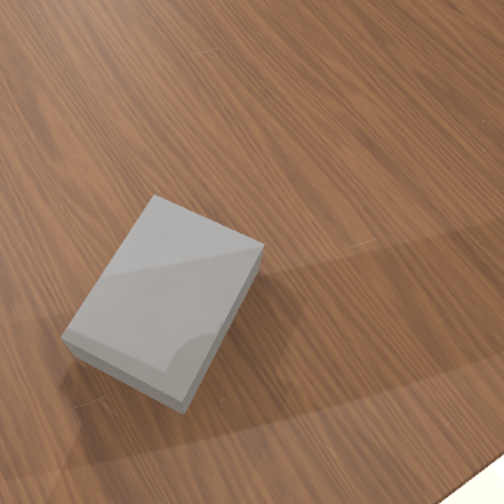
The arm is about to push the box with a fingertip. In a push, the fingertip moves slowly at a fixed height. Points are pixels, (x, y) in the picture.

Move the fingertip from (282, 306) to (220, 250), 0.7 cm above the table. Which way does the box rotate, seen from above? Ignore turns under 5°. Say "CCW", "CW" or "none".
CCW
